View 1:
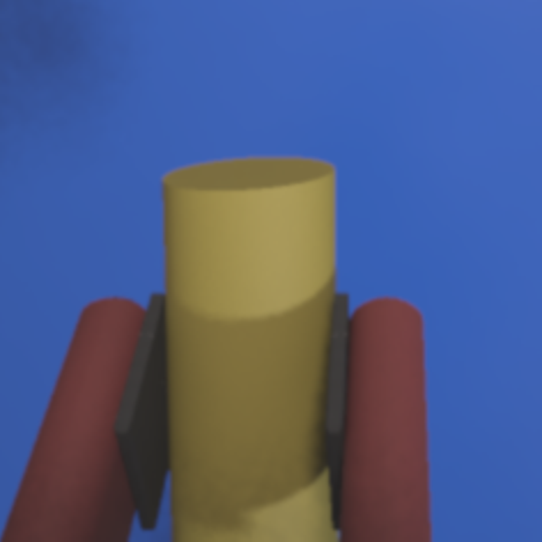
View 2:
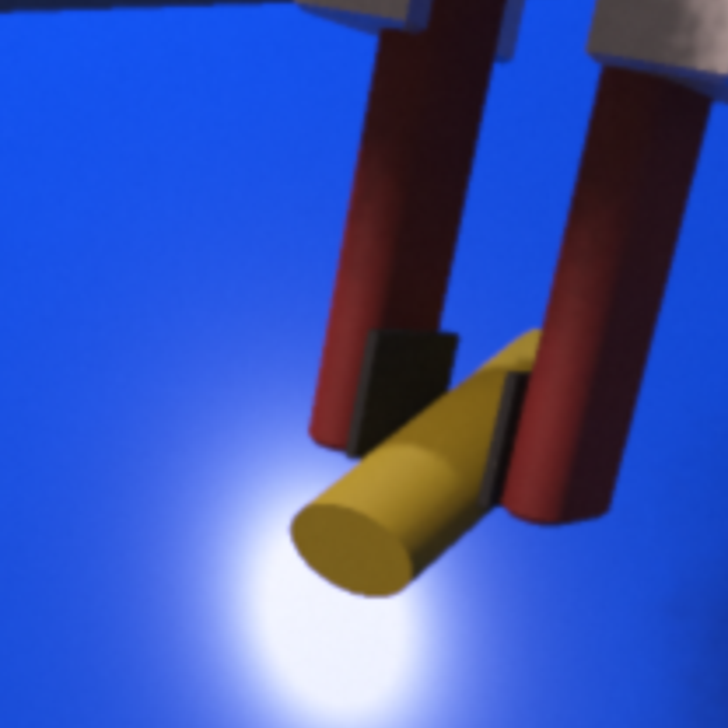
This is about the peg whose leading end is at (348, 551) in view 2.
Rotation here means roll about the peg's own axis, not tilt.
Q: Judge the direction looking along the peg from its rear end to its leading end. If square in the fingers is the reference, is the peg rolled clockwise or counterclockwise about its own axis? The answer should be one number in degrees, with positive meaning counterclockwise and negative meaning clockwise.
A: -15
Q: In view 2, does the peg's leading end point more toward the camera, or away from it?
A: toward
